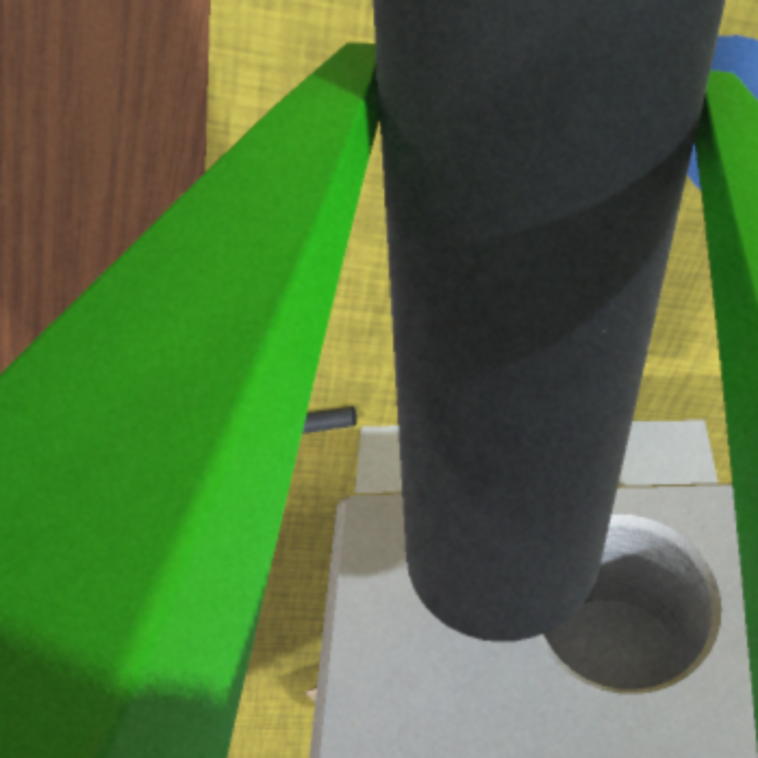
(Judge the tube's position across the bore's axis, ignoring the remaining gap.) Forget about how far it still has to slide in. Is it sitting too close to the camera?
Yes
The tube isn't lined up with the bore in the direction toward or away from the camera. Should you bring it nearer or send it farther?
Farther
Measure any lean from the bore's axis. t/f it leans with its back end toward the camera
true
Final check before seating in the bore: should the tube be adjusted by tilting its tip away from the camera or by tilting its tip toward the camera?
It should be adjusted by tilting its tip 3° toward the camera.
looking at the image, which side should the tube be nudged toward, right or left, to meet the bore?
right
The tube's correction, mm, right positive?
20.0 mm
